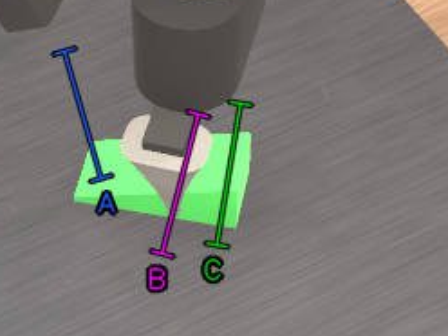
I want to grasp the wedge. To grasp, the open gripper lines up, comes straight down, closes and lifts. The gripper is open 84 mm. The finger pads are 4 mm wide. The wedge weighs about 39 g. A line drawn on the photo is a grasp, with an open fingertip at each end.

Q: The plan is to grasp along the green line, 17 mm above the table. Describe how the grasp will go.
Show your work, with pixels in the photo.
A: Open fingertips: (216, 245) and (240, 103)
Way in: clear.
The fingers overlap it by 11 mm from their tips.
Width at the pads: 34 mm
Once gripped, the pads press on it head-on.
Weight: about 39 g
Center of mass: (183, 176), 21 mm horizontally from the middle of where it's gripped
The pads can hold that.
Answer: It's held firmly, and lifts cleanly.
